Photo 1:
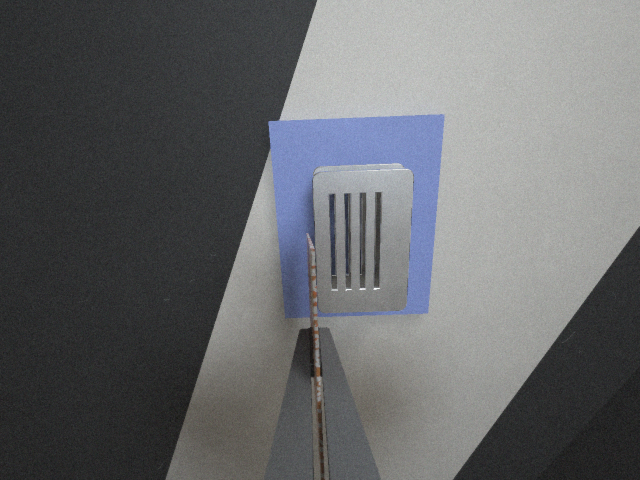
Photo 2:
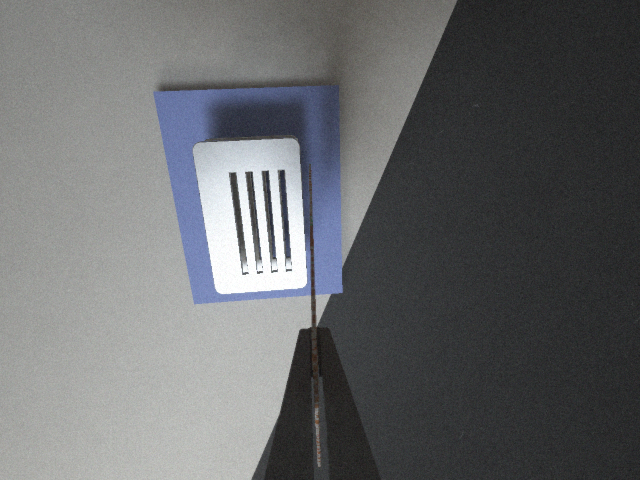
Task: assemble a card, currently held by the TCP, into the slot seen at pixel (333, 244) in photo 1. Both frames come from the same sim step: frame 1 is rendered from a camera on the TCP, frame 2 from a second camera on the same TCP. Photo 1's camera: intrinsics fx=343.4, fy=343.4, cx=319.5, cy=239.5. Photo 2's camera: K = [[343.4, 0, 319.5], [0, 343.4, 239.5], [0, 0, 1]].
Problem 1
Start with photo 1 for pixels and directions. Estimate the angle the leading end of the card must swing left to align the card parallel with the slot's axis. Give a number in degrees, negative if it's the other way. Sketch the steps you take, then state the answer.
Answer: Leading end at (309, 290)
50 mm back along its center line: (313, 321)
If it were straight, that would be at (305, 362)
The difference has a component of 8.4 px right
At about 3.01 px/mm, that's 8.4 / 3.01 = 2.8 mm
Its rear end leans asin(2.8 / 50) = 3° that way, so its leading end points left
Answer: -3

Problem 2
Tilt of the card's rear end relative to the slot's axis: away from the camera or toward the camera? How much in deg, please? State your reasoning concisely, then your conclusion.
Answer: Leading end at (309, 290)
50 mm back along its center line: (313, 321)
If it were straight, that would be at (305, 362)
The difference has a component of 36.4 px toward the camera
At about 2.51 px/mm, that's 36.4 / 2.51 = 14.5 mm
Its rear end leans asin(14.5 / 50) = 17° that way, so its leading end points away from the camera
Answer: 17° toward

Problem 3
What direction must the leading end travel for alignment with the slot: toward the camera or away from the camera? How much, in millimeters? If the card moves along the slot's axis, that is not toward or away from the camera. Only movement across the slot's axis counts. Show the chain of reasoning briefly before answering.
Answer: Photo 1: leading end at (309, 290), slot at (333, 244)
Photo 2: leading end at (312, 220), slot at (285, 223)
Let g be the gap along the axis, d the offset away from photo 1's camera, and s the offset to the right in photo 1
s ≈ -12.5 mm
In photo 1 it looks 20.2 mm out along the axis: 0.36 g + 0.93 d + 0.08 s = 20.2
In photo 2 it looks -1.4 mm out along the axis: 0.31 g - 0.95 d + 0.07 s = -1.4
Solving: g = 31.2 mm, d = 10.7 mm
Answer: 10.7 mm toward

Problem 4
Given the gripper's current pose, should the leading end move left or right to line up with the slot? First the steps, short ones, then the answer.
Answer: Leading end at (309, 290), slot at (333, 244)
Gap along the axis ≈ 31.3 mm
Pushed straight in, it lands at (311, 262)
Its miss has a component of 22.6 px left
Scale that way ≈ 1.81 px/mm
Offset = 22.6 / 1.81 = 12.5 mm
Answer: right

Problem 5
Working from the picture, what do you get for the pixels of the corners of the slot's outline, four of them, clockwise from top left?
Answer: (329, 194), (335, 194), (337, 289), (332, 290)

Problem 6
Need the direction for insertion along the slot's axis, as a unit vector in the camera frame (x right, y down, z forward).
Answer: [0.00, -0.35, 0.94]

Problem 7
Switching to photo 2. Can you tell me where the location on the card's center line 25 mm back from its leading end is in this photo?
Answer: (313, 258)

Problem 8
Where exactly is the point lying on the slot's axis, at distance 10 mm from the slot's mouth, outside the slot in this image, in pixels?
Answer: (285, 229)

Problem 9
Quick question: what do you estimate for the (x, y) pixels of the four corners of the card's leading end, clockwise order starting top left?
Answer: (308, 167), (311, 166), (314, 264), (312, 264)

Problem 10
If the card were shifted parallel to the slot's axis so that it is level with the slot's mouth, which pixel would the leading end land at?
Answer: (308, 203)

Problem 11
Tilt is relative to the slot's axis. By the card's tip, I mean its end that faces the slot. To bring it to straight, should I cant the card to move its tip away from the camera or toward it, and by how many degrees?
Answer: Tip away from the camera, 17°

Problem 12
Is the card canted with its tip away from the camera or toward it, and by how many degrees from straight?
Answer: Tip toward the camera, 17°
